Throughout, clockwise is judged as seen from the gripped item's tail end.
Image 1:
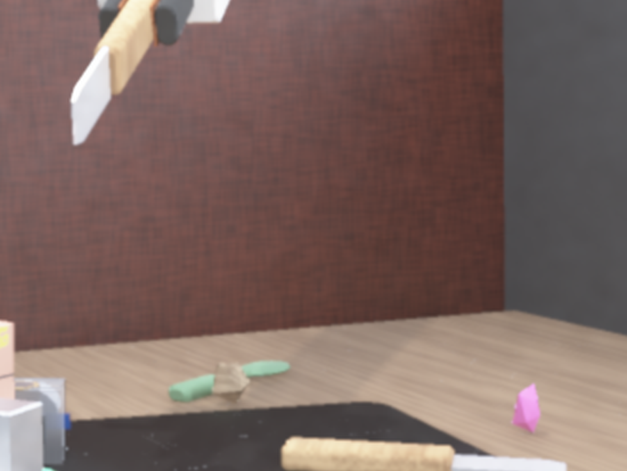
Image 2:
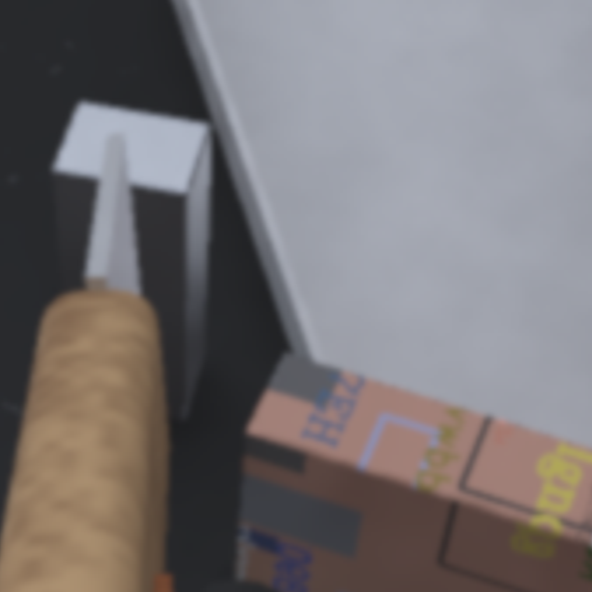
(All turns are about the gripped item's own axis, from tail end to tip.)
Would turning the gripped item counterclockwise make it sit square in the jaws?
No
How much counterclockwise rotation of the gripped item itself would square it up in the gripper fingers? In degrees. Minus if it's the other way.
-5.3
